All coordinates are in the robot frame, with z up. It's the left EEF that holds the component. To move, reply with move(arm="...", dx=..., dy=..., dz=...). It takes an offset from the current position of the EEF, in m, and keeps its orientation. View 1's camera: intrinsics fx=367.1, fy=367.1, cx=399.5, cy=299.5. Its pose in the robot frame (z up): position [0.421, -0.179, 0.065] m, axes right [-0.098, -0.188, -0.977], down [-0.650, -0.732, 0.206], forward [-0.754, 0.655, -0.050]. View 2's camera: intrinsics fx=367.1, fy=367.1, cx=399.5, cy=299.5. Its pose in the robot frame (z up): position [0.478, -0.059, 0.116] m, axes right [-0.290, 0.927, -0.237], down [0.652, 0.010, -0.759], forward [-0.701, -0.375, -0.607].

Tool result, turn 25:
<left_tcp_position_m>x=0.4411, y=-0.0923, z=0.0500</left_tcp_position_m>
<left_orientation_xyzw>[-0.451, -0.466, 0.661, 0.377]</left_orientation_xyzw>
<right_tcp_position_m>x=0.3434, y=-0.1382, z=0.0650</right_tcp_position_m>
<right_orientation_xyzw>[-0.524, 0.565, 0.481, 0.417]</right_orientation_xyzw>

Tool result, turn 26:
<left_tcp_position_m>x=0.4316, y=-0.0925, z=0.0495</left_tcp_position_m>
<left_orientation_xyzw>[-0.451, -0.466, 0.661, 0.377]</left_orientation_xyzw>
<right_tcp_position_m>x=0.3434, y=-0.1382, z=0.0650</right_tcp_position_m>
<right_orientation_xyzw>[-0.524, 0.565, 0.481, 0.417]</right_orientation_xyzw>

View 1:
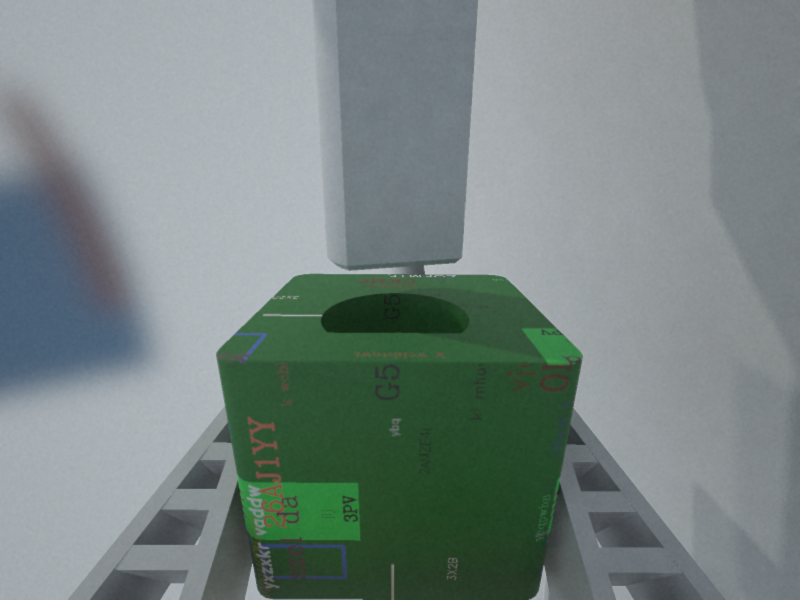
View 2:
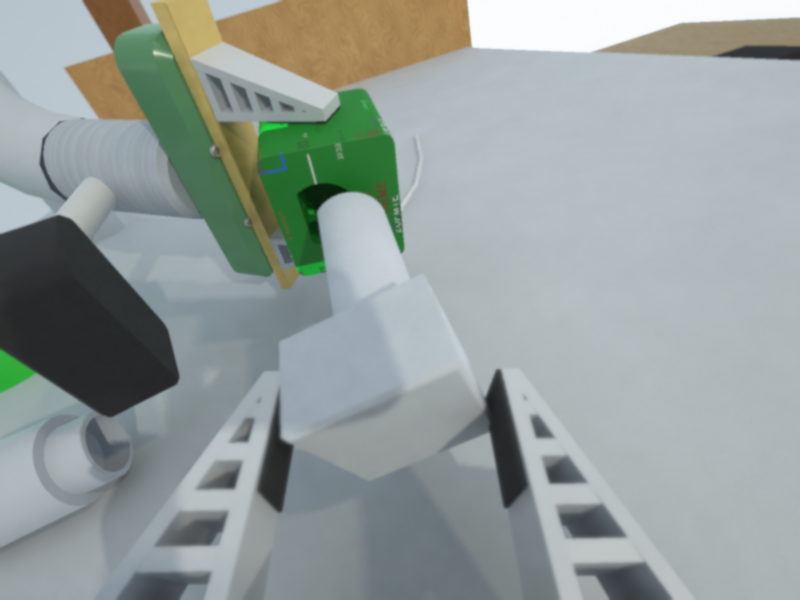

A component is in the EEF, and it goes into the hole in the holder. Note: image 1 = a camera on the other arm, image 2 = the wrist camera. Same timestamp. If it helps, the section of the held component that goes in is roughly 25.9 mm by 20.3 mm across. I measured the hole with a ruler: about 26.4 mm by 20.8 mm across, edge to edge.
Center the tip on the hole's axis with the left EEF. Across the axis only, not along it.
move(arm="left", dx=0.0042, dy=-0.0073, dz=0.0008)
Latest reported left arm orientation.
[-0.451, -0.466, 0.661, 0.377]
